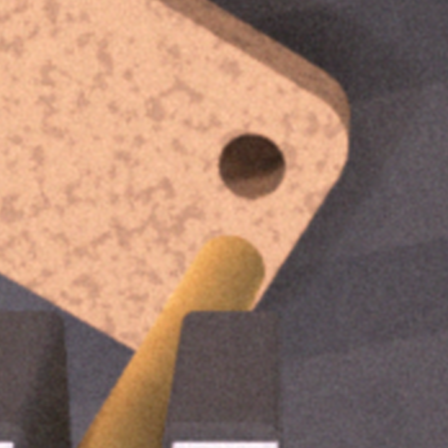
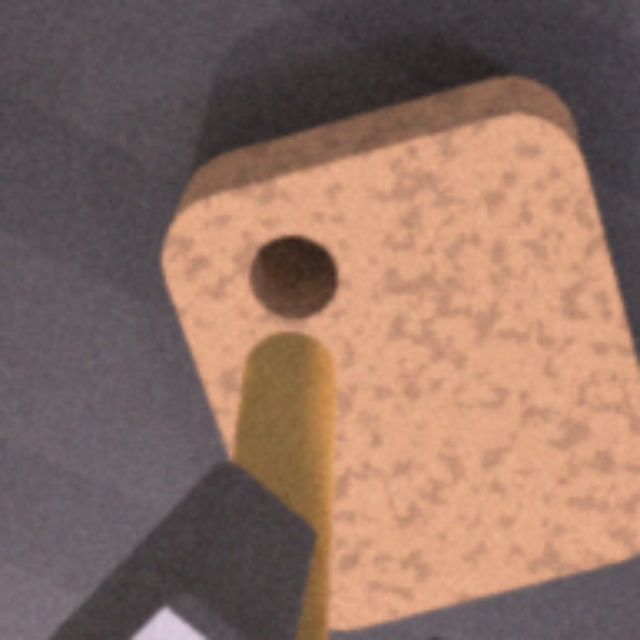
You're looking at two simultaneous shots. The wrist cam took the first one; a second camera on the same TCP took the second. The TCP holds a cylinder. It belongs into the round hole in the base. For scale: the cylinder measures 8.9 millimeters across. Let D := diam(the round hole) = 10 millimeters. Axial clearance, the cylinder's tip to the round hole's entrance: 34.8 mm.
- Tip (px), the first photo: (229, 269)
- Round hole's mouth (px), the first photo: (251, 166)
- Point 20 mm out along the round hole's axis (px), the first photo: (239, 208)
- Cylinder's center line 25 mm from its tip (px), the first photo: (191, 340)
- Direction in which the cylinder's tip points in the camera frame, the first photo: [0.13, -0.29, 0.95]
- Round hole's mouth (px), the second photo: (293, 277)
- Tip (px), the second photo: (290, 374)
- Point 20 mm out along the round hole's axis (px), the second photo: (280, 341)
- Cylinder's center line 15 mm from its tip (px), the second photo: (283, 449)
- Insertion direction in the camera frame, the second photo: [-0.02, -0.40, 0.91]
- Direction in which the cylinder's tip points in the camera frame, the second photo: [-0.05, -0.47, 0.88]
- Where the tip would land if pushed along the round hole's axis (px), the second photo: (311, 258)
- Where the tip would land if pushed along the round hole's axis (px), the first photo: (252, 186)
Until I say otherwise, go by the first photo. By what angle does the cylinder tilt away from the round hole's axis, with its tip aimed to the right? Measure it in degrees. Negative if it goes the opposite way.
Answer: +5
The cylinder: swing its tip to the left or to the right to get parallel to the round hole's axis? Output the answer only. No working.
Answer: Left
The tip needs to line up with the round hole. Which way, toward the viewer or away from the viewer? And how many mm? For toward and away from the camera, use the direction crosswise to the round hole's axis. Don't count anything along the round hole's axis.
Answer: 3.0 mm toward
